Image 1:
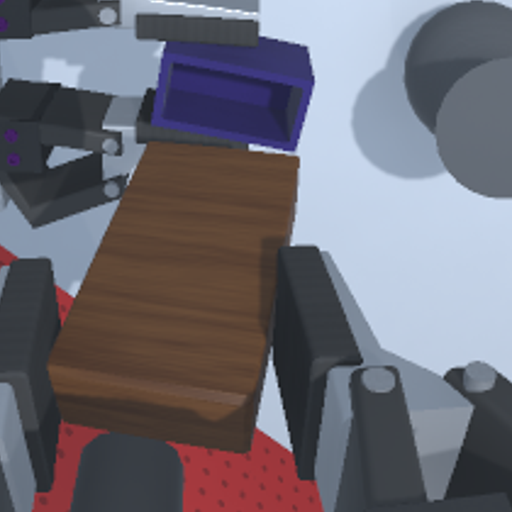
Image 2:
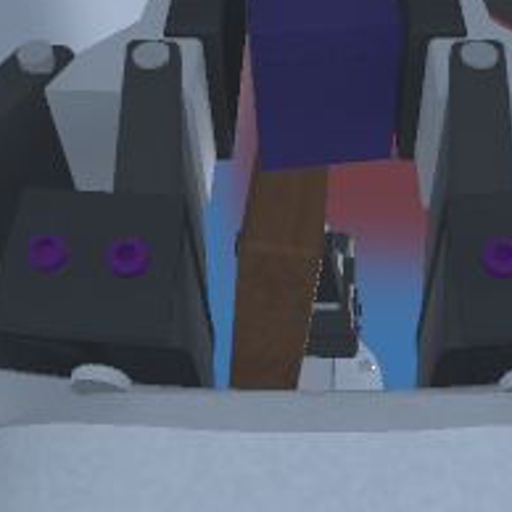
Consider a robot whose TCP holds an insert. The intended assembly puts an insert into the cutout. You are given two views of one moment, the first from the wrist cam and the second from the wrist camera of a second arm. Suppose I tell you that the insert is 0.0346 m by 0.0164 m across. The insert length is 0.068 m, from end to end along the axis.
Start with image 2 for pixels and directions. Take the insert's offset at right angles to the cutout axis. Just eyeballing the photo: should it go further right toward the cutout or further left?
It should go further right.

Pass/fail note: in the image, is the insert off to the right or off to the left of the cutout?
Off to the left

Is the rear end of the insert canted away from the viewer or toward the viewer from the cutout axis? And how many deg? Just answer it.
toward, 8°

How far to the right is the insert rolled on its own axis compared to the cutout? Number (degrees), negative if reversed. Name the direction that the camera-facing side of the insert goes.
-11

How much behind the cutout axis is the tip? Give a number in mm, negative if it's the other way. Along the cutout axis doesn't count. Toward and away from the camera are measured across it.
-0.4

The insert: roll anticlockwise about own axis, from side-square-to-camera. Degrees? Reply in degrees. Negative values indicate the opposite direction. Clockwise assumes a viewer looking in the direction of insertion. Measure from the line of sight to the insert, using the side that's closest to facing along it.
0

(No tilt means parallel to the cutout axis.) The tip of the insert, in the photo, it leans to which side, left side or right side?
right

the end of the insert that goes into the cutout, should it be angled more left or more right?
left
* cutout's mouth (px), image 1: (231, 103)
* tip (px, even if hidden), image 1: (223, 174)
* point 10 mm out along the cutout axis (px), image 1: (230, 119)
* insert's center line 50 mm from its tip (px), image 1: (172, 335)
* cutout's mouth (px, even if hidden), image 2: (311, 82)
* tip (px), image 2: (288, 188)
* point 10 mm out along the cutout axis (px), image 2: (311, 121)
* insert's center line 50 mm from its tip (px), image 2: (269, 330)
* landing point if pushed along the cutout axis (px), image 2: (284, 84)
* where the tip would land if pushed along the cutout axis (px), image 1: (227, 119)

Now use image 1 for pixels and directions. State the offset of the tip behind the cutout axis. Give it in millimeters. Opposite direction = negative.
4.9

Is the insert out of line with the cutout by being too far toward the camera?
No
